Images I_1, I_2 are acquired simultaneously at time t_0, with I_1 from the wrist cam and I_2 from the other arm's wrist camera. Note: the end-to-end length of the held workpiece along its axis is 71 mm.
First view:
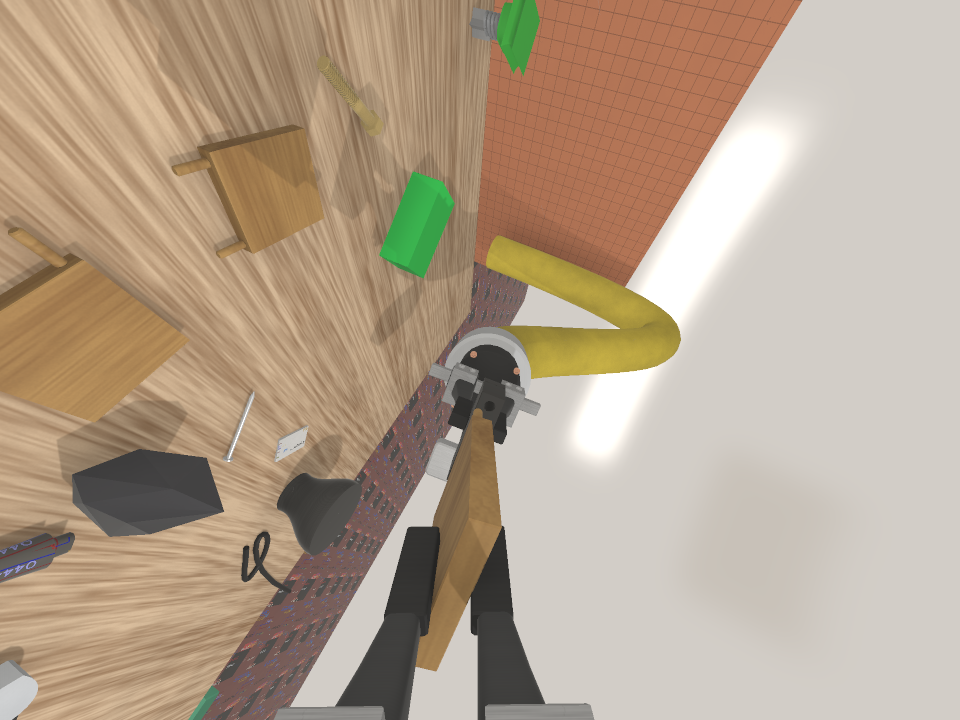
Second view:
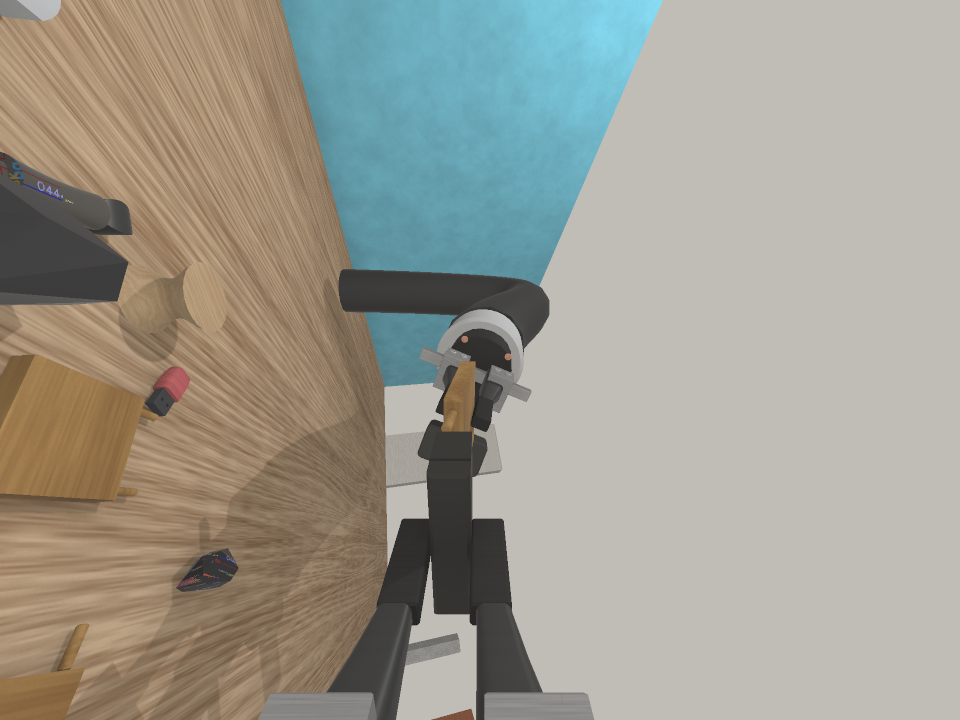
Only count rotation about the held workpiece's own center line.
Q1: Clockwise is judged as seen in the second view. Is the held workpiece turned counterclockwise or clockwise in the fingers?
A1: Counterclockwise

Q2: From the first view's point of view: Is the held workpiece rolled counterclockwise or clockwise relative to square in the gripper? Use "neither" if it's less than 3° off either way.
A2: Clockwise

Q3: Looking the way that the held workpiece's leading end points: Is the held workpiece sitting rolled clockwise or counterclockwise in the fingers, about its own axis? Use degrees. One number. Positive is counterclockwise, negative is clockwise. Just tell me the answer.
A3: -20.3

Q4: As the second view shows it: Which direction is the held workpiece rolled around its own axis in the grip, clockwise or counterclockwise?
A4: Counterclockwise
